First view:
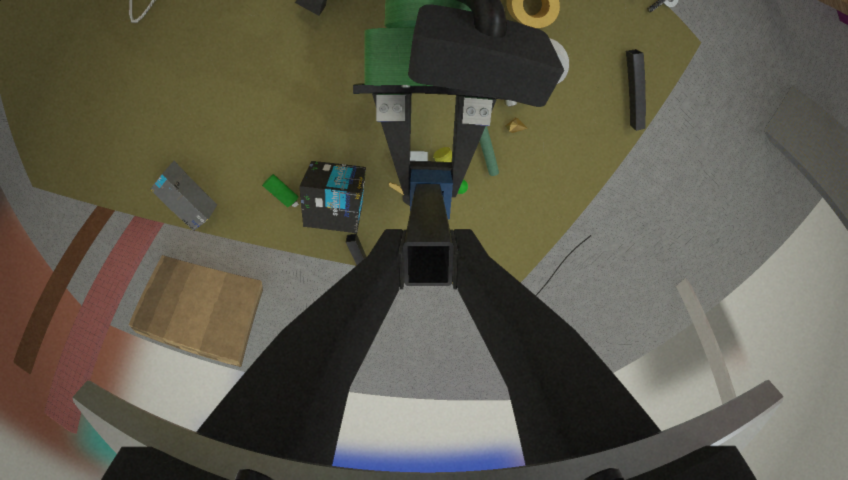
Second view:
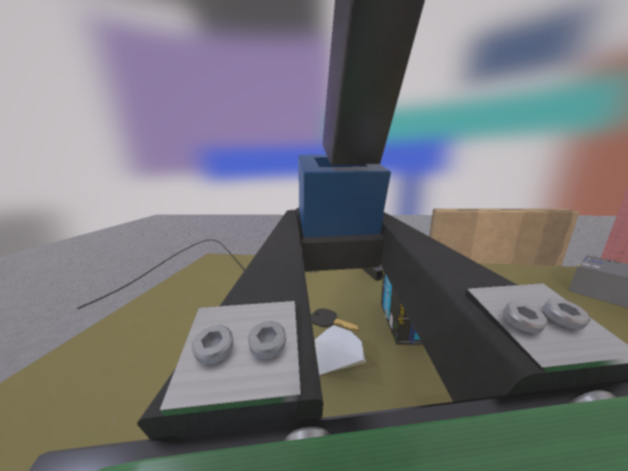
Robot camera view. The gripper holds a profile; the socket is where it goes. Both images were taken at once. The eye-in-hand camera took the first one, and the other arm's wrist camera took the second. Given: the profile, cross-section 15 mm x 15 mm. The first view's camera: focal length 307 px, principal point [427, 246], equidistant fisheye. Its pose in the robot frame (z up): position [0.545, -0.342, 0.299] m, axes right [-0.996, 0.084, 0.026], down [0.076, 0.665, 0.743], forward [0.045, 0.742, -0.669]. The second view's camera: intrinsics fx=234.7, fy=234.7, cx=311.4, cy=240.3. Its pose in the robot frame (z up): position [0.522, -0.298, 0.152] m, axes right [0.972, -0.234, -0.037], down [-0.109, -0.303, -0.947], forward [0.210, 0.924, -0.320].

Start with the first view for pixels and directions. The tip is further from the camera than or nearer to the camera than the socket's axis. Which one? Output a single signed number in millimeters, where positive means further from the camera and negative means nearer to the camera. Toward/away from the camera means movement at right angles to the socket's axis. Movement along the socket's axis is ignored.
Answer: -5.7

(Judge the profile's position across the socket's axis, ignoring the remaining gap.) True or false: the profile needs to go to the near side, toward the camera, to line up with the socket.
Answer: False

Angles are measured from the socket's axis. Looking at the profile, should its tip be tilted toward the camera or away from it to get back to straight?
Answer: toward

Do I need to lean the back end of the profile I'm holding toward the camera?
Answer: No.

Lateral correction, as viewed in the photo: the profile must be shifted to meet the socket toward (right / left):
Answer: Right

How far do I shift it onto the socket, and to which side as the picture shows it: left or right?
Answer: 1.6 mm to the right

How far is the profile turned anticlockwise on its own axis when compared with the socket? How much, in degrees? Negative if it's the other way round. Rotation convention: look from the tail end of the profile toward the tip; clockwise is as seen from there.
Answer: +2.2

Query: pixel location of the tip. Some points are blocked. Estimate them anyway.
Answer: [428, 196]

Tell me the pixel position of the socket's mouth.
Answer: [430, 201]

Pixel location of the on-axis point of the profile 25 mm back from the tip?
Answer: [428, 206]

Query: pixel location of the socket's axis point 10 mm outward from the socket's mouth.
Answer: [431, 209]

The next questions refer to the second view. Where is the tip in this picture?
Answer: [349, 153]

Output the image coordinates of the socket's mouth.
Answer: [339, 161]

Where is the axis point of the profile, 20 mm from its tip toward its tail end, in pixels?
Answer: [363, 73]

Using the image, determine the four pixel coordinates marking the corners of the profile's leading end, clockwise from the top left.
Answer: [321, 143], [366, 143], [381, 164], [330, 165]

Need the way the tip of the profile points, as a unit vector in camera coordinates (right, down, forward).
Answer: [-0.06, 0.72, 0.69]

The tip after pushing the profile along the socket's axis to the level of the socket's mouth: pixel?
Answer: [348, 165]

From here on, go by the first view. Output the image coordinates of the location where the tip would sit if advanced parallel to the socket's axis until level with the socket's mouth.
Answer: [428, 193]

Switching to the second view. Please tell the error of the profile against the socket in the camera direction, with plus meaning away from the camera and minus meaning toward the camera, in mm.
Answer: -4.9 mm

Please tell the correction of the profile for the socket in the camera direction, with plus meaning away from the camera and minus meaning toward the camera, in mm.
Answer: +4.9 mm
